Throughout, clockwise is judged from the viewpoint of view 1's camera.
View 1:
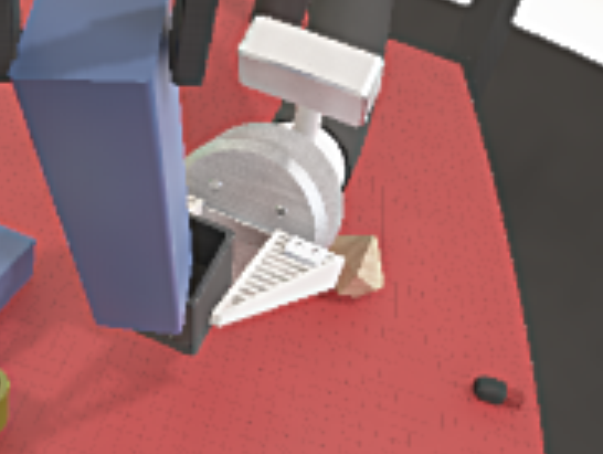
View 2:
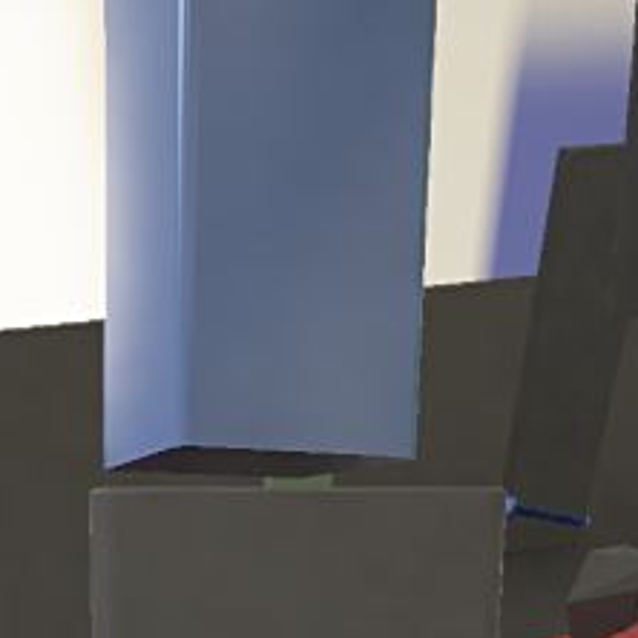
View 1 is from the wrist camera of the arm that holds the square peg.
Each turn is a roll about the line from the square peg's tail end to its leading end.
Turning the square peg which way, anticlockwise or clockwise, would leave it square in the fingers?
Anticlockwise
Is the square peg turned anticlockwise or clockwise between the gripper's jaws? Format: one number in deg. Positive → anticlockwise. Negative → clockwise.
-10
